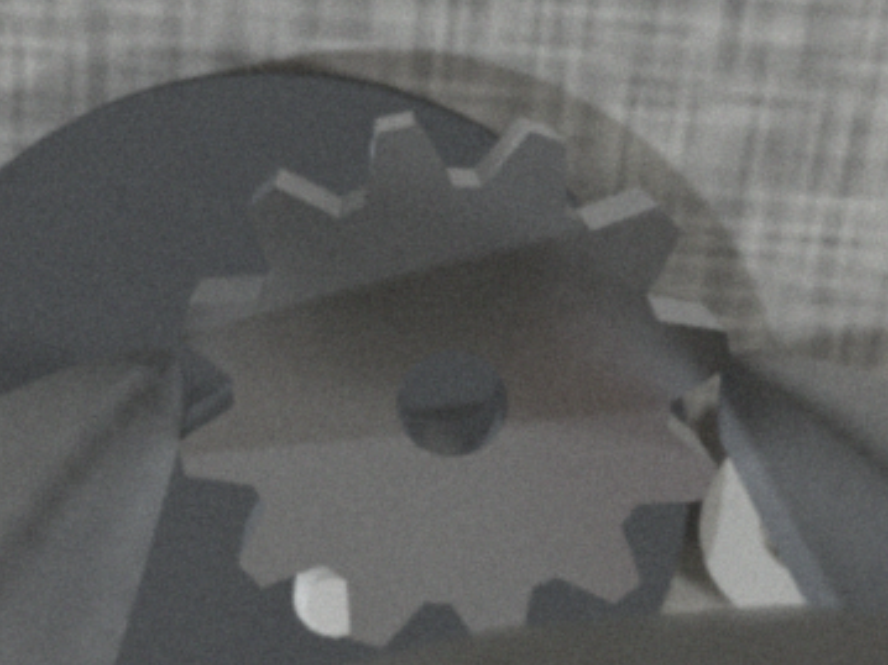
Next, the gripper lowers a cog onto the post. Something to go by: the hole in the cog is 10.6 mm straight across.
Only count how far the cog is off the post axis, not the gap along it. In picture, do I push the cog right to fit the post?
No

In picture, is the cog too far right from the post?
Yes

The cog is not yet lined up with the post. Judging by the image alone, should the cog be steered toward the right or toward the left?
Toward the left

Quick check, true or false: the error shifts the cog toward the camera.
True

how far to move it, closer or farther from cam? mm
farther, 29.0 mm
